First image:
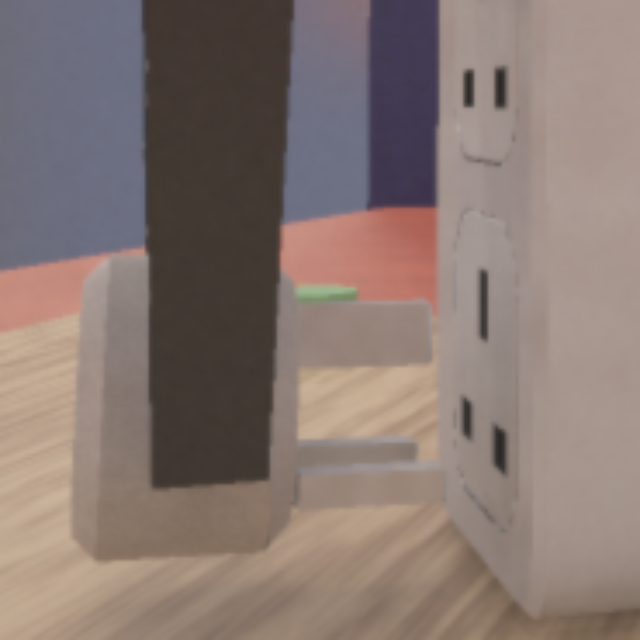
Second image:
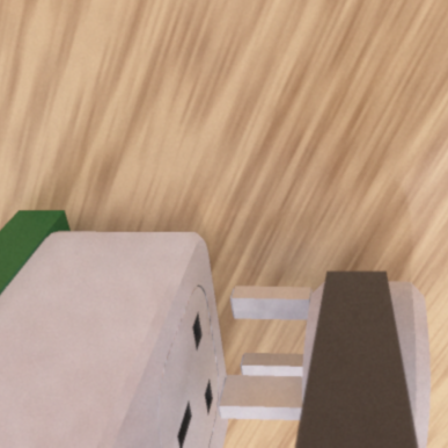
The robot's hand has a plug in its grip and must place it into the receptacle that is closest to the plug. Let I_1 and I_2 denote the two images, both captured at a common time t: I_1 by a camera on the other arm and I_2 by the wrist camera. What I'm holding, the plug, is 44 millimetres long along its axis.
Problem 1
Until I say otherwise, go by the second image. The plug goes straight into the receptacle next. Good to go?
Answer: No. Roll the plug 2° clockwise, as seen from its tail end. Shift the plug 6.3 mm toward the bottom of the picture and 3.4 mm further from the camera. Then slide it straight in.
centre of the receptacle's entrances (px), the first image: (482, 361)
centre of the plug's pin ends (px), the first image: (429, 391)
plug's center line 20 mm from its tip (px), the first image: (273, 396)
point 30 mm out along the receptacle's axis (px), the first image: (257, 372)
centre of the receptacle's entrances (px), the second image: (193, 397)
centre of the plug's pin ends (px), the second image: (229, 368)
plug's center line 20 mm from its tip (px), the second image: (317, 369)
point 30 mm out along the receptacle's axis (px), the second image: (324, 398)
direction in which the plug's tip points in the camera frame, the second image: [-1.00, -0.01, 0.03]
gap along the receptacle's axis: 8.4 mm
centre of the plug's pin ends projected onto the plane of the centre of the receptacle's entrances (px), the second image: (192, 367)
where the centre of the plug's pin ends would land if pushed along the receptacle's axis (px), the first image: (493, 387)
